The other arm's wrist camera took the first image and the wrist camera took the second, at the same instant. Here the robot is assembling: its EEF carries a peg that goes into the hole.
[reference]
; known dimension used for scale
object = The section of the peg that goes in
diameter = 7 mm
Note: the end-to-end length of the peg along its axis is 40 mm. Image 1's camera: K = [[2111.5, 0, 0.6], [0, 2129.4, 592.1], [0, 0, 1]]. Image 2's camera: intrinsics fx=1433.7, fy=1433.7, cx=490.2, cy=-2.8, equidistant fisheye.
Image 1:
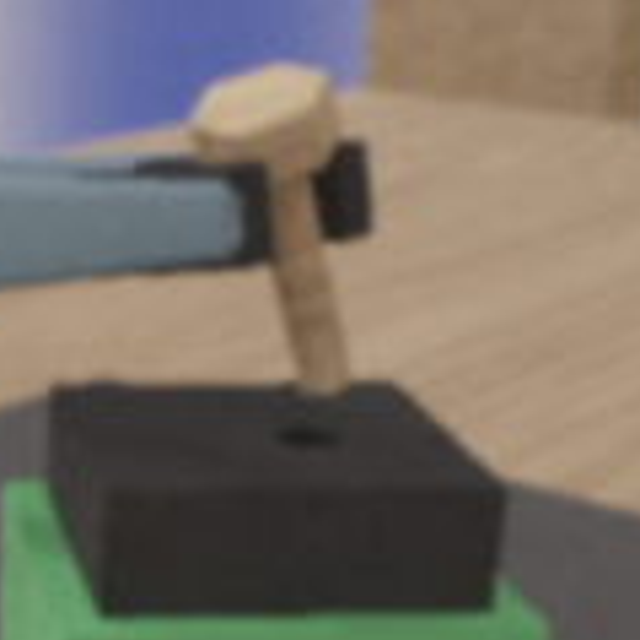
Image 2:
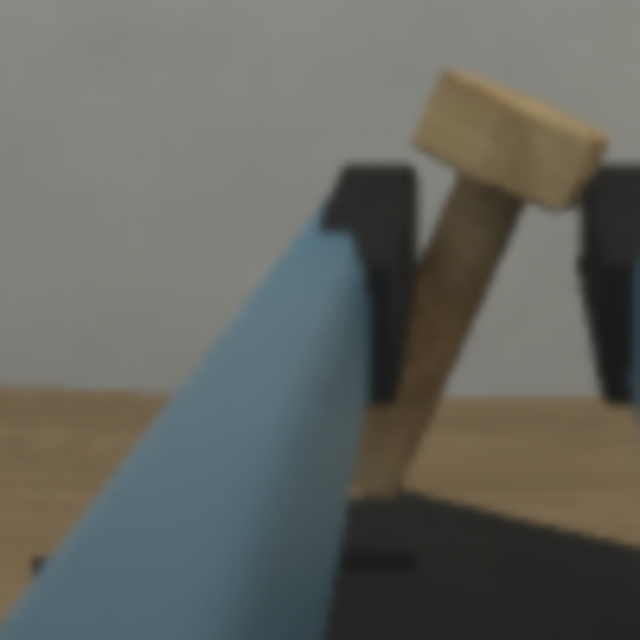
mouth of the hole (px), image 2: (375, 559)
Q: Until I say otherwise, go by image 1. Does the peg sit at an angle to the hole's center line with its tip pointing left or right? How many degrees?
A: 16° right
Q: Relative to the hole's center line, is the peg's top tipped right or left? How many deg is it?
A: 16° left
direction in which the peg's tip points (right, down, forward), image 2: [-0.39, 0.92, 0.00]
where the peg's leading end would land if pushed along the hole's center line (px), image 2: (365, 555)
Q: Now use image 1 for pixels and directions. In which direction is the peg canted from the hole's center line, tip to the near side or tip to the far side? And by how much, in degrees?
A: 18° to the far side
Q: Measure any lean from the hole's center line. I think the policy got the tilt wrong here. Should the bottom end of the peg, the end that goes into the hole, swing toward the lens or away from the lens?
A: toward
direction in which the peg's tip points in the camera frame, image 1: [0.29, 0.77, 0.57]
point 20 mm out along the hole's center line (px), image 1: (320, 283)
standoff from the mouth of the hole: 8 mm
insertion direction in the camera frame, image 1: [-0.03, 0.93, 0.36]
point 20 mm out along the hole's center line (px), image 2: (373, 356)
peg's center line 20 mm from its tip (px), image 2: (446, 294)
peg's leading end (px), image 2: (364, 479)
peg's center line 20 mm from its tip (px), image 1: (293, 242)
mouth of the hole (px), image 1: (307, 436)
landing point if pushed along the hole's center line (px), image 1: (320, 437)
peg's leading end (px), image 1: (325, 378)
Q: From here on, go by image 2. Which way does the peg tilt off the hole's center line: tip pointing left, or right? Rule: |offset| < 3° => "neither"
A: left
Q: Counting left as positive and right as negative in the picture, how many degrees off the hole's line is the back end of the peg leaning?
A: -23°
